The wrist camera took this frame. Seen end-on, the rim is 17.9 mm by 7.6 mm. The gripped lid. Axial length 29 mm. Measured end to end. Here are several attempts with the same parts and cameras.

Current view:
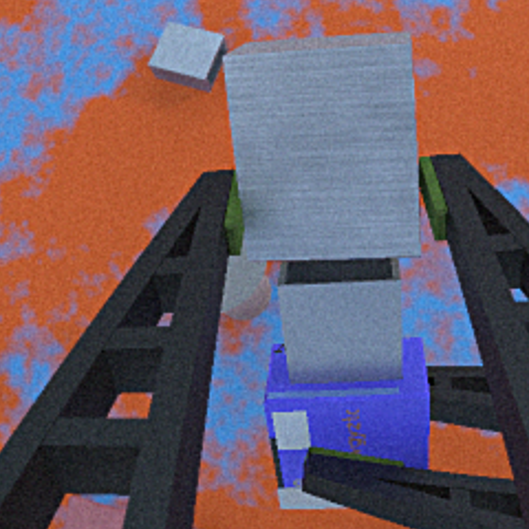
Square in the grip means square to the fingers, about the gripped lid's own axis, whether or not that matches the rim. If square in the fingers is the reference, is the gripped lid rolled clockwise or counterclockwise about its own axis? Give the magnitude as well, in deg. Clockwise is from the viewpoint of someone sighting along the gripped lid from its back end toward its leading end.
Clockwise, 8°
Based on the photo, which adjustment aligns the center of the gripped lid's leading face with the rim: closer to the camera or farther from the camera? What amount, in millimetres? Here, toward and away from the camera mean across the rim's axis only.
Farther, 0.2 mm
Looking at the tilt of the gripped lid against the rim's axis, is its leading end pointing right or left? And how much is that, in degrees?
0°
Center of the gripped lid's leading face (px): (338, 241)
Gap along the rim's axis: 4.9 mm

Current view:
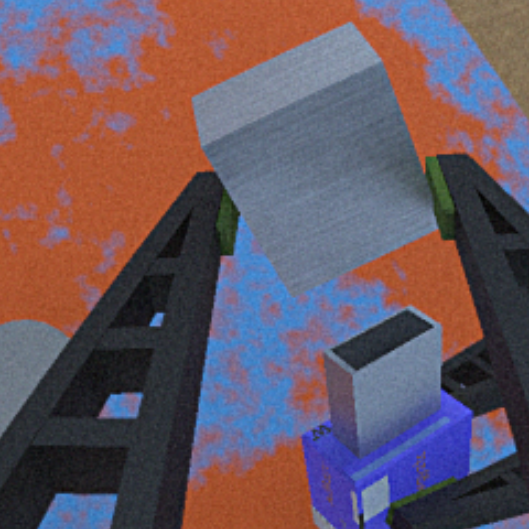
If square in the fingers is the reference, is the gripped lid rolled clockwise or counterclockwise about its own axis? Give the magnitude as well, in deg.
Counterclockwise, 13°
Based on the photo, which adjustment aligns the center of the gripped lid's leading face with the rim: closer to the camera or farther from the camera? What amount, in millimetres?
Closer, 4.7 mm
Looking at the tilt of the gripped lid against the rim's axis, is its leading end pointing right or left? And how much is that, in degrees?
Right, 16°
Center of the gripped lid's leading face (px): (355, 235)
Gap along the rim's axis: 16.2 mm

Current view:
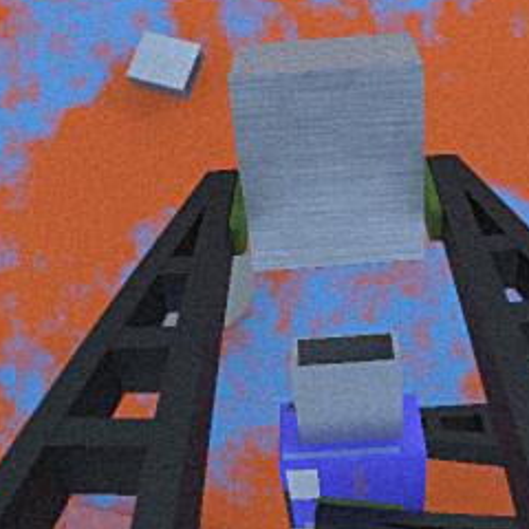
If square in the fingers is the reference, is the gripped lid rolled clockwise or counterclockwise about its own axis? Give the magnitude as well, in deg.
0°
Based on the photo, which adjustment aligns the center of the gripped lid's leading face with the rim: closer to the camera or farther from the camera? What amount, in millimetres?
0.0 mm
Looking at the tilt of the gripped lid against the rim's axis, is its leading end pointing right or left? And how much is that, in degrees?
0°
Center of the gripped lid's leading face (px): (337, 241)
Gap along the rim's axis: 21.1 mm

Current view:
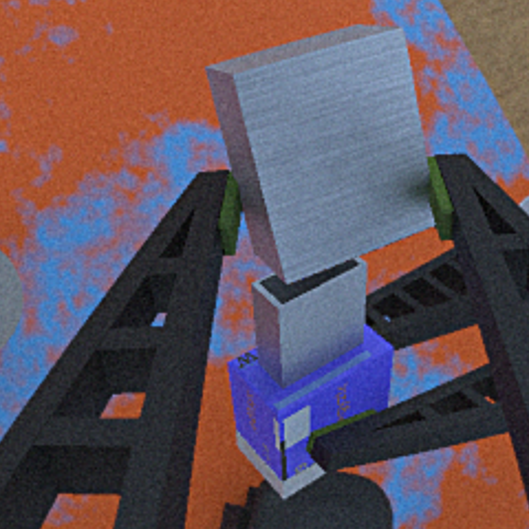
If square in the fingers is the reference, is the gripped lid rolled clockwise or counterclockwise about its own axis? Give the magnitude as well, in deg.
Counterclockwise, 24°
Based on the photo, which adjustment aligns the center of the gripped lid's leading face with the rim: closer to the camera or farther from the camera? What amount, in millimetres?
Farther, 5.9 mm
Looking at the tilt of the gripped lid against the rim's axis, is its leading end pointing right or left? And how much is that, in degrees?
Right, 12°
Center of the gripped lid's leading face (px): (344, 240)
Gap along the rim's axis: 11.2 mm

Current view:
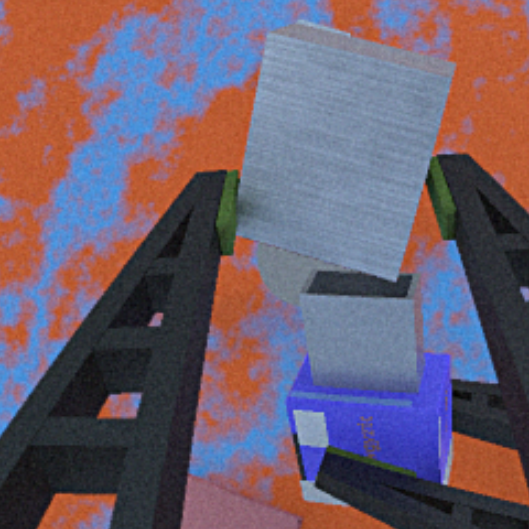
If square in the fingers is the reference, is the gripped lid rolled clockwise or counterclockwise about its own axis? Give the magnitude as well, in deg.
Clockwise, 14°
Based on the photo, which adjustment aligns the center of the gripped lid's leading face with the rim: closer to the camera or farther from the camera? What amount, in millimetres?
Farther, 3.3 mm
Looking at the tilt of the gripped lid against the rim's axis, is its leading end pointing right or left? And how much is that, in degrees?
Left, 18°
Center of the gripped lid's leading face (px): (322, 240)
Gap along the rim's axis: 10.2 mm

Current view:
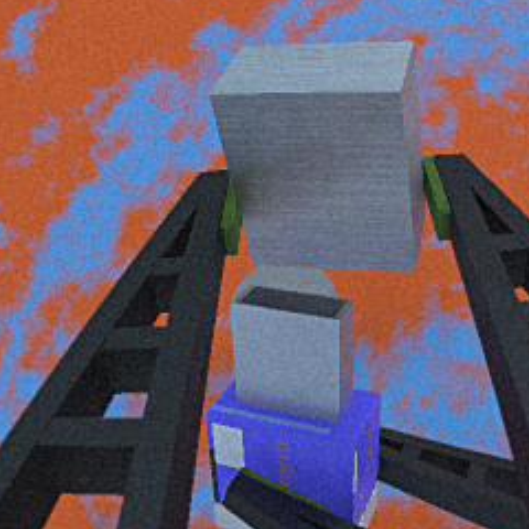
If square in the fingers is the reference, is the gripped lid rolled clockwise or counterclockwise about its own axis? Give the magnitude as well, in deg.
Clockwise, 14°
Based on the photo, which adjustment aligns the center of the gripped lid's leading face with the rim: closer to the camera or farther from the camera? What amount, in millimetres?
Farther, 1.4 mm
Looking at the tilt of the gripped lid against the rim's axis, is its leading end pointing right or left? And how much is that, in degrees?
Right, 8°
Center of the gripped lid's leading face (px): (341, 239)
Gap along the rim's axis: 10.9 mm

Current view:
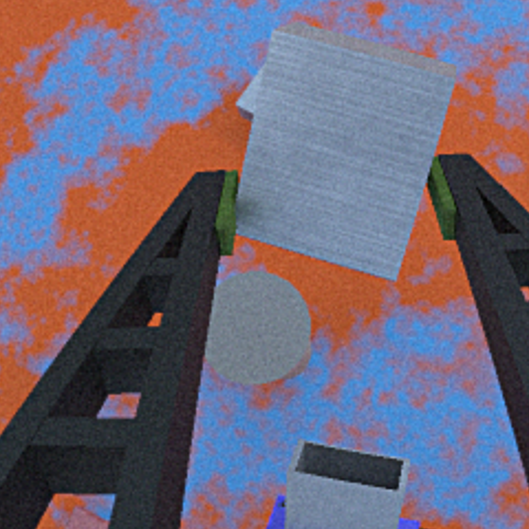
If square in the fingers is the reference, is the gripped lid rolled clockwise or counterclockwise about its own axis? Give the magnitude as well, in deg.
Clockwise, 12°
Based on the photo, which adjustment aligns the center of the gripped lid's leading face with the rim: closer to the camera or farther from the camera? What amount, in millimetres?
Closer, 14.2 mm
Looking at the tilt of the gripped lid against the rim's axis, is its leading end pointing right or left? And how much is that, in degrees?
Left, 9°
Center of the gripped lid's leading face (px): (320, 240)
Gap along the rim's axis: 31.1 mm

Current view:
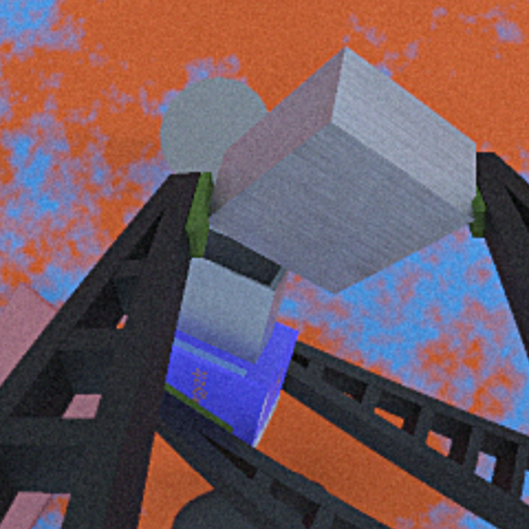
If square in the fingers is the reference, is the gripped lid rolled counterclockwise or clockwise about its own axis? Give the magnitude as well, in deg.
Clockwise, 14°
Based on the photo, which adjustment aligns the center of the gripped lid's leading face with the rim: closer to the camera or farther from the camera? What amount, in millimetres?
Closer, 0.5 mm
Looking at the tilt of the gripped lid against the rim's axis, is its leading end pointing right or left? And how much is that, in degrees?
Left, 27°
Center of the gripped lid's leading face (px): (278, 224)
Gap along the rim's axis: 7.7 mm
